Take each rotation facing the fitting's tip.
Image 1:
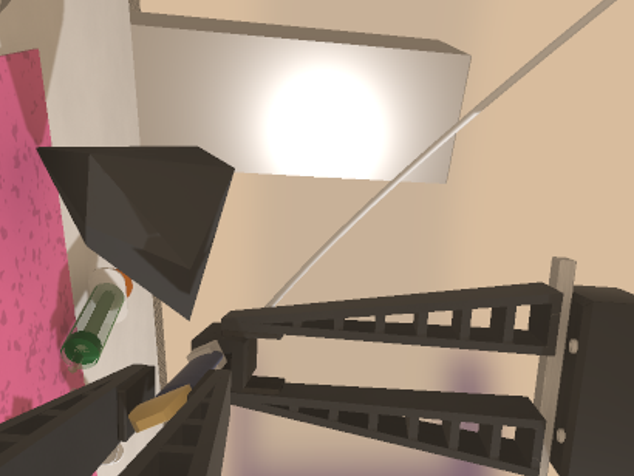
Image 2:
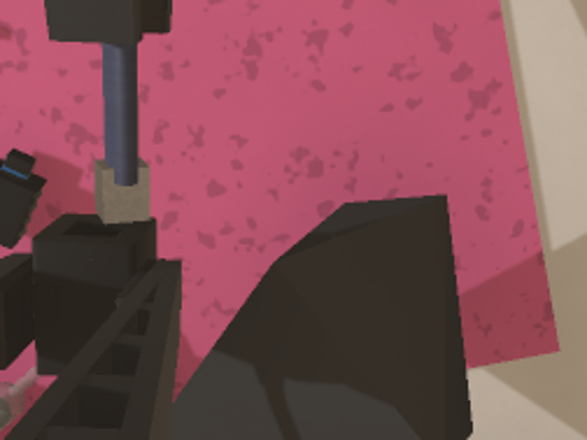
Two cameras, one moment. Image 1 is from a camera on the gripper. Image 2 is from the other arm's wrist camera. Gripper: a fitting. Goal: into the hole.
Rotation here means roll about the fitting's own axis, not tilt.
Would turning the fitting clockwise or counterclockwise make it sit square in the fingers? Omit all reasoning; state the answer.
Counterclockwise
